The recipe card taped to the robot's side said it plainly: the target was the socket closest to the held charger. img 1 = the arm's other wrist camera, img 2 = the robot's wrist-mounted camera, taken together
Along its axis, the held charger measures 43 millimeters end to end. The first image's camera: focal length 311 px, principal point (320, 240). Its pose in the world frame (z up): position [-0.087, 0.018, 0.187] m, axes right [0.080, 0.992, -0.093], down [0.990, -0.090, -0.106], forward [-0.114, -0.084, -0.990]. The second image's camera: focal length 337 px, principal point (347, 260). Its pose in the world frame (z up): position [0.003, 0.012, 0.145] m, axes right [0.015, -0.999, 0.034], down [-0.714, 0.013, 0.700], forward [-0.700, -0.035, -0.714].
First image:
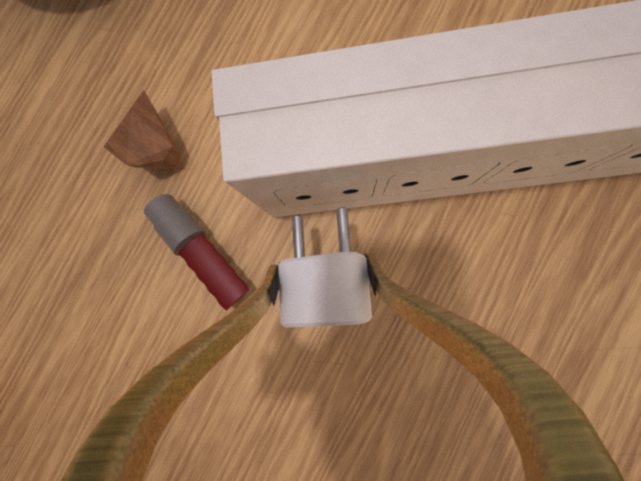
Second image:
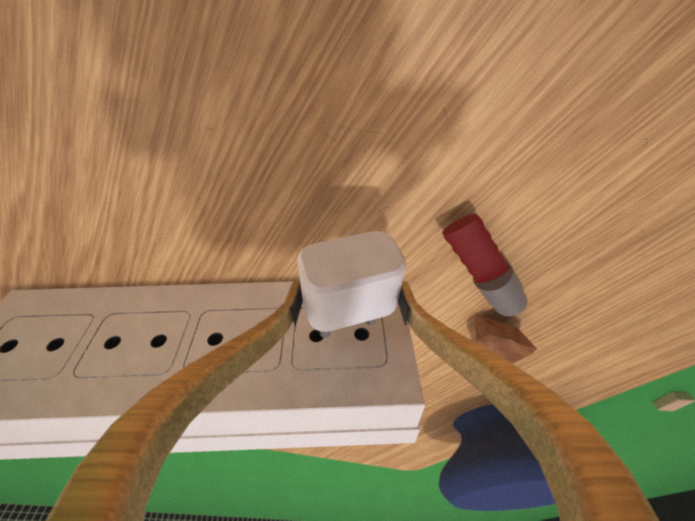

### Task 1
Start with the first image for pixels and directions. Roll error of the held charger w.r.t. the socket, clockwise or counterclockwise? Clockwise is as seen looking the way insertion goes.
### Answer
counterclockwise
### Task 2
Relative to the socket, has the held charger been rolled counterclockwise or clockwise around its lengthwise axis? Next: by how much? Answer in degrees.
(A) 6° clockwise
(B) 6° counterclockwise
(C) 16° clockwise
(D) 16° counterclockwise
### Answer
D
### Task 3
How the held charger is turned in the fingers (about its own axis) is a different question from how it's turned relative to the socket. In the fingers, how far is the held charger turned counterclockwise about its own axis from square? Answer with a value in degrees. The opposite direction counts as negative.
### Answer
18
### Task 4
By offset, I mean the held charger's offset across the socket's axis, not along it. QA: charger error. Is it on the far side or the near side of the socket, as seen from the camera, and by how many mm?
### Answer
Near side, 1.0 mm
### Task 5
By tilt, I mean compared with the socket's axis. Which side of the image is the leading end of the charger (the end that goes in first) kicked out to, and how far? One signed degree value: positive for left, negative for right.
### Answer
-2°
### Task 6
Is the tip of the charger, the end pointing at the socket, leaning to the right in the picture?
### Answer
Yes
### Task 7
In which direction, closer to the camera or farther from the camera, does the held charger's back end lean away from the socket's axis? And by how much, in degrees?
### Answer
5° closer
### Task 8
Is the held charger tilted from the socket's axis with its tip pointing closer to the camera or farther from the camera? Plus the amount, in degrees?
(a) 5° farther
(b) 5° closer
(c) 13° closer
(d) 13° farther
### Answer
a
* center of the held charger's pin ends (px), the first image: (319, 212)
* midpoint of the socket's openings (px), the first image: (326, 194)
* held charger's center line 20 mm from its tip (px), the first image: (322, 262)
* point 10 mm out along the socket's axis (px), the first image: (329, 219)
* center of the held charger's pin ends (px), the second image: (348, 327)
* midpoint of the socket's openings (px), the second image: (339, 334)
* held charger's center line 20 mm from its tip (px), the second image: (349, 299)
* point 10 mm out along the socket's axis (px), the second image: (338, 320)
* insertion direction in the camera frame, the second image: [0.01, 0.71, 0.70]
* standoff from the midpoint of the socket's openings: 7.1 mm
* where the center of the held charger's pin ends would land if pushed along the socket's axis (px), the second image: (348, 337)
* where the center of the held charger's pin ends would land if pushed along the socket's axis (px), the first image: (317, 195)
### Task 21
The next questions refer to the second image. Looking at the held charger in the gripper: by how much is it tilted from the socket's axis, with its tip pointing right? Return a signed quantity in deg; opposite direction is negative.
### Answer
-2
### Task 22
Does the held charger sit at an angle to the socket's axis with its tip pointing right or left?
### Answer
left
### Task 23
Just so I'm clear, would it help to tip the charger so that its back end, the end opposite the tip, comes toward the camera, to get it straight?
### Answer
No
